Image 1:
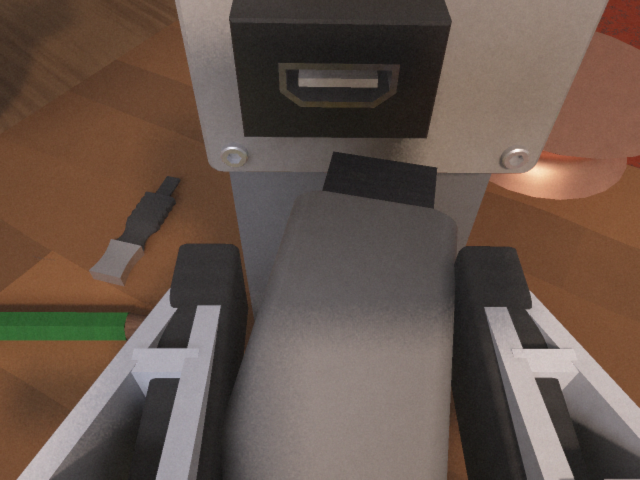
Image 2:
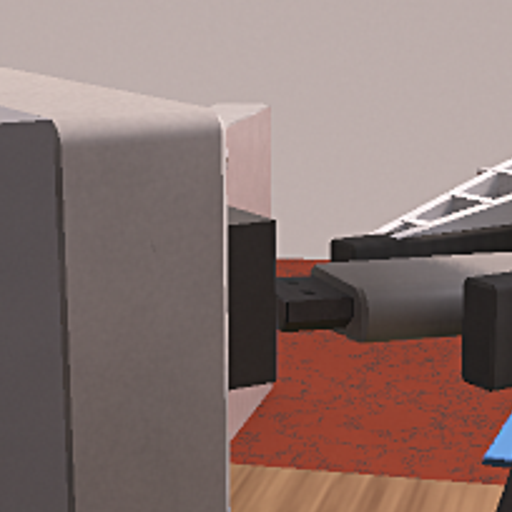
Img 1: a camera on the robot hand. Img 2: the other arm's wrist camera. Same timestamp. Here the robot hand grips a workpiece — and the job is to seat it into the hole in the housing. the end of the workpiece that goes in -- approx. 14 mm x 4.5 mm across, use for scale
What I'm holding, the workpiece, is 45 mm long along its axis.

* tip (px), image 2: (268, 307)
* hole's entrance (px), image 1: (338, 86)
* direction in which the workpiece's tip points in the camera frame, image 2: [-0.96, 0.07, -0.27]
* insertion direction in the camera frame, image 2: [-0.88, 0.13, -0.45]
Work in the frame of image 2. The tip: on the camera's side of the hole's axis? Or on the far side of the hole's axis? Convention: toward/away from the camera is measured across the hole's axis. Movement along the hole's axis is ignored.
far side
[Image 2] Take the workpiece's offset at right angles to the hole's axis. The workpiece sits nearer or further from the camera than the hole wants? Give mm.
Further, 7.5 mm.
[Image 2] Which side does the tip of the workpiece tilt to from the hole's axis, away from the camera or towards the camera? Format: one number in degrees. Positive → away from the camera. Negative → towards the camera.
11
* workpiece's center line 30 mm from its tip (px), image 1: (346, 371)
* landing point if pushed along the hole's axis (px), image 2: (195, 317)
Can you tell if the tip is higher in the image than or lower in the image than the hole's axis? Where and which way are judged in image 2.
lower
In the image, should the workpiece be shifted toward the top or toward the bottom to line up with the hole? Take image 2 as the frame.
Toward the top
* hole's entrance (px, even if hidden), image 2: (218, 277)
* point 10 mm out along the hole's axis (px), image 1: (340, 130)
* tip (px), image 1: (383, 170)
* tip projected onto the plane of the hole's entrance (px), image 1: (377, 123)
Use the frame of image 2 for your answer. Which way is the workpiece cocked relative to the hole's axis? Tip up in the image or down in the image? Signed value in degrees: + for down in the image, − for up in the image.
-4
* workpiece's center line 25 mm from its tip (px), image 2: (447, 294)
